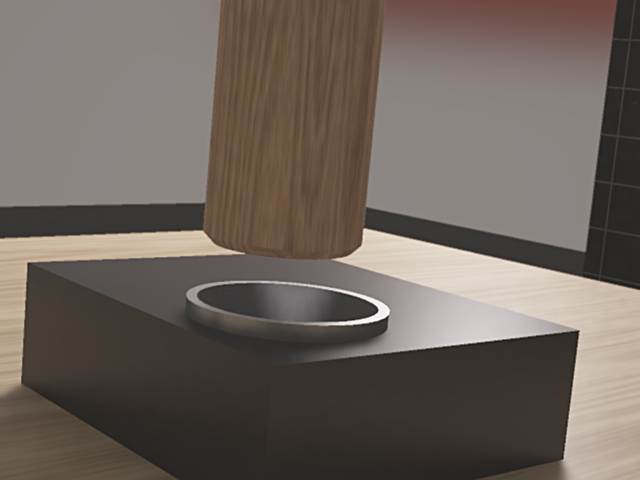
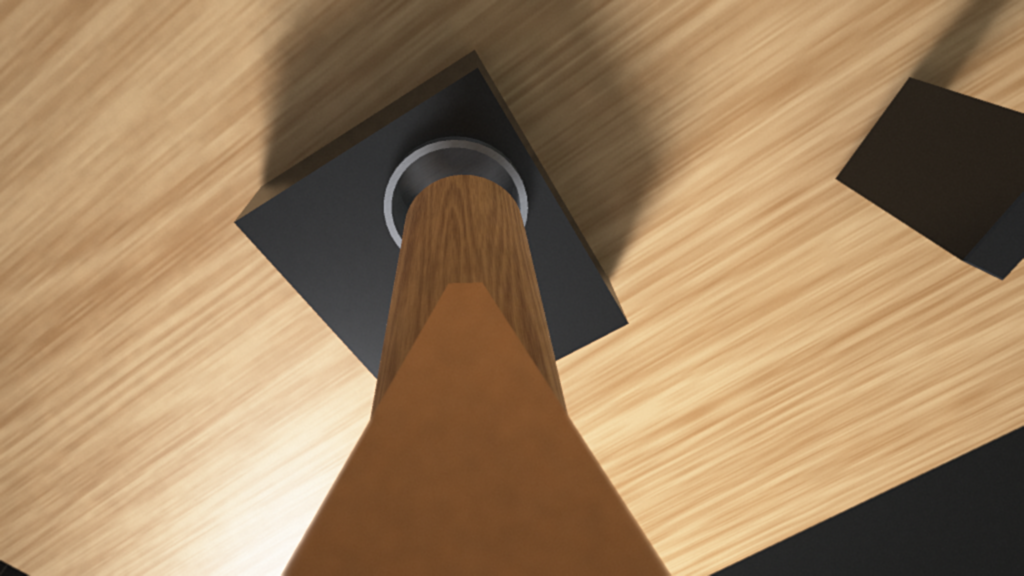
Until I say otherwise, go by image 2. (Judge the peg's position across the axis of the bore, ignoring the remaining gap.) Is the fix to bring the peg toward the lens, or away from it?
Toward the lens, 1 mm.
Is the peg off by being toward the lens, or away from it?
Away from the lens, 1 mm.
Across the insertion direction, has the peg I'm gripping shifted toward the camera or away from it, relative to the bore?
It has shifted away from the camera.
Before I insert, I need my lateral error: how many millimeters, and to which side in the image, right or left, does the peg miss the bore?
2 mm, right
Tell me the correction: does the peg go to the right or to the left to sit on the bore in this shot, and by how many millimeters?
To the left, 2 millimeters
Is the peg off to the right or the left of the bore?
It's off to the right.
